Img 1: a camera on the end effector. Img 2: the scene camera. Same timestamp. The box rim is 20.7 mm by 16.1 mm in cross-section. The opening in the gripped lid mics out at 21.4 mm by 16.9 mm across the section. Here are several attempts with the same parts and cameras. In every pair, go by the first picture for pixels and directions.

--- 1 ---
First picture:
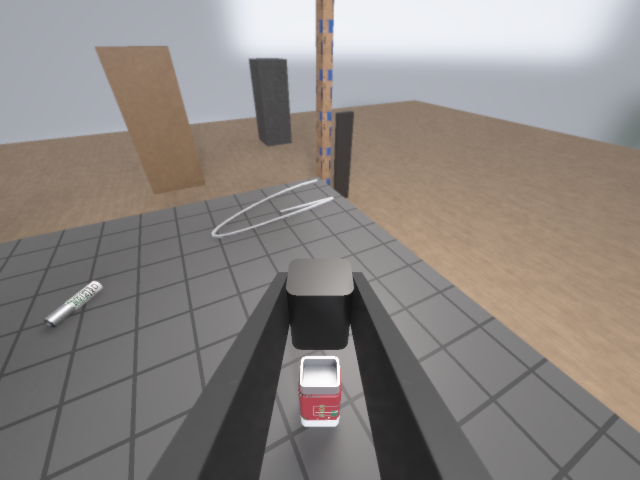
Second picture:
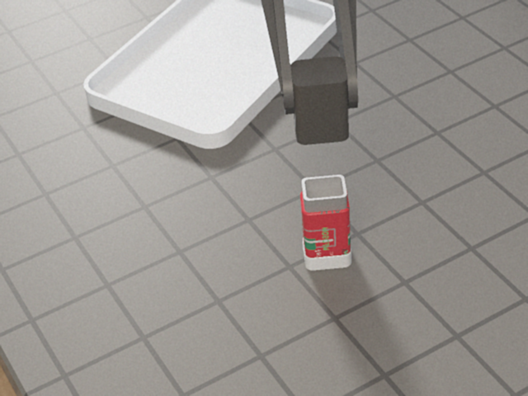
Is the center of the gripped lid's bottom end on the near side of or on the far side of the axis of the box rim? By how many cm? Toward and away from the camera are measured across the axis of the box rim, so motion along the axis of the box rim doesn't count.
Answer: 0.00 cm
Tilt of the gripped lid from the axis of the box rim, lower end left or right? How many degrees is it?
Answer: 0°
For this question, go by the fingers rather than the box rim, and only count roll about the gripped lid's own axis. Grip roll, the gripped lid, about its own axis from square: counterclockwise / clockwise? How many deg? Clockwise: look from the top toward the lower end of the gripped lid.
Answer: 0°
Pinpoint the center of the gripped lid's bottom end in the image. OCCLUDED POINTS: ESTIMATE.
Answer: [319, 329]
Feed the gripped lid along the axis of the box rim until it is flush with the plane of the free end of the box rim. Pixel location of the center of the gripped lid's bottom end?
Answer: [319, 371]

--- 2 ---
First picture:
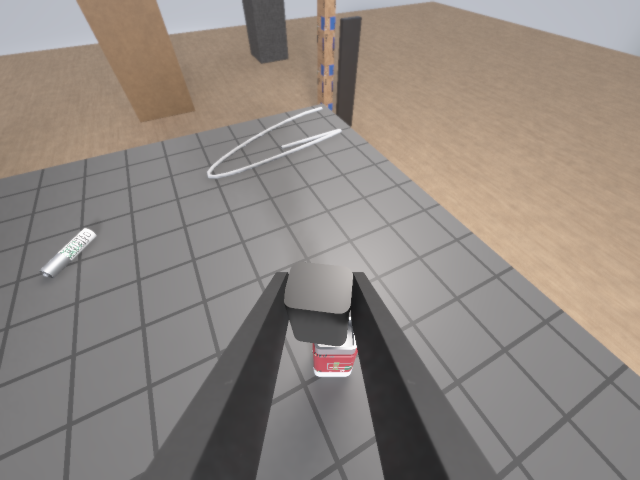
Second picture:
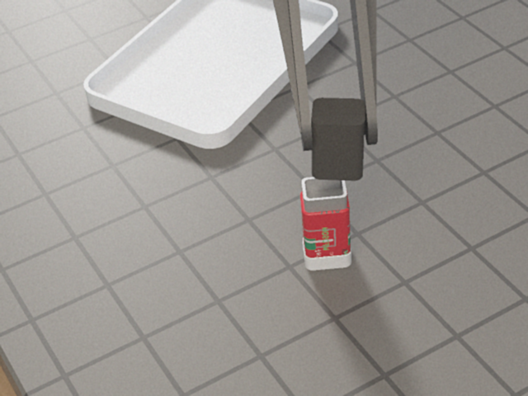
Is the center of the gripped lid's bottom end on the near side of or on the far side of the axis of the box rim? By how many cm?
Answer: Near side, 0.06 cm
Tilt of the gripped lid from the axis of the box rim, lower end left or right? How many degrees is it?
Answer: Right, 2°
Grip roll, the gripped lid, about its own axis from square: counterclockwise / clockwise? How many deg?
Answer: Clockwise, 9°
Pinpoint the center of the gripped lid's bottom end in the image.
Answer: [321, 322]
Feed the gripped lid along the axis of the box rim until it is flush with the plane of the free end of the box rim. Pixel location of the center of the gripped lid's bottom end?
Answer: [321, 332]

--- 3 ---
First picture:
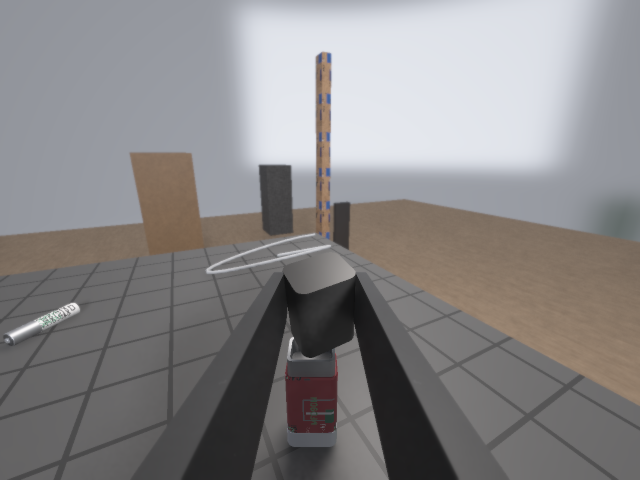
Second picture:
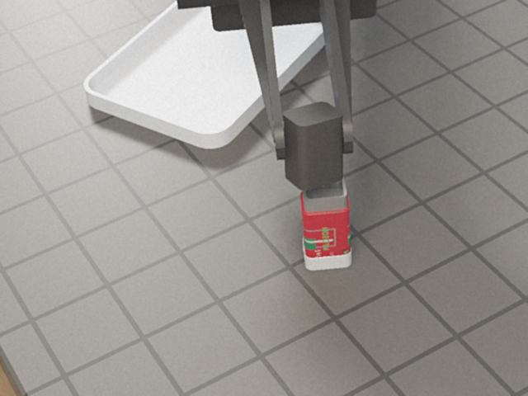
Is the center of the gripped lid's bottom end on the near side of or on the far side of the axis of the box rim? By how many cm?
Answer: Far side, 0.06 cm
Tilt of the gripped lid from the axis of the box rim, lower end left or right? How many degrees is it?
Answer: Right, 3°
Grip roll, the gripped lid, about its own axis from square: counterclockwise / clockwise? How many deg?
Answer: Counterclockwise, 26°
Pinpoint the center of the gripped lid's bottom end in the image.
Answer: [322, 332]
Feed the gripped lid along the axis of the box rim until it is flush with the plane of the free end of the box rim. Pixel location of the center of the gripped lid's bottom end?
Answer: [322, 347]

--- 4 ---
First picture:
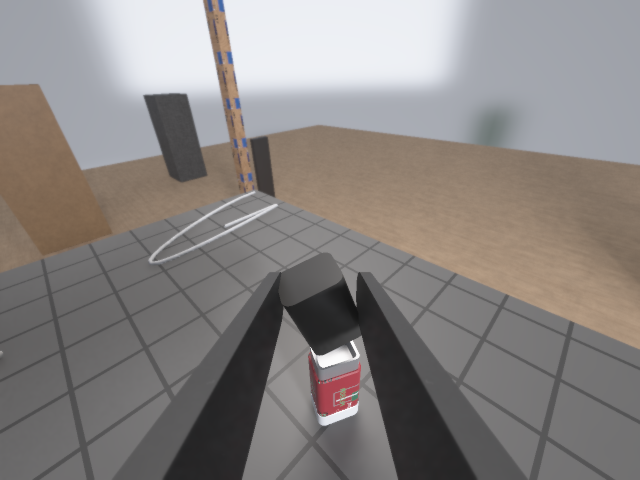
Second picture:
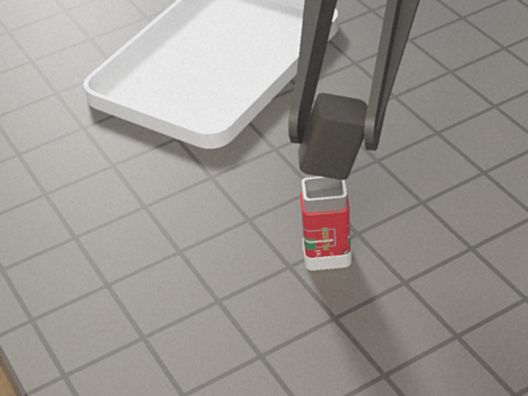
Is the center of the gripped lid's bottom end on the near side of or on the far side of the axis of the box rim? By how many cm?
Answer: 0.00 cm
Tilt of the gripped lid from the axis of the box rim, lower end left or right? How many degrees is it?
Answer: Right, 17°
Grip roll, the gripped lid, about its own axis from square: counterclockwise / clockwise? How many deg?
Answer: Counterclockwise, 18°
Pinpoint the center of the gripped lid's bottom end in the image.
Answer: [334, 328]
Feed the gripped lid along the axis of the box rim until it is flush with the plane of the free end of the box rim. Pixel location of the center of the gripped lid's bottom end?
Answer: [334, 349]
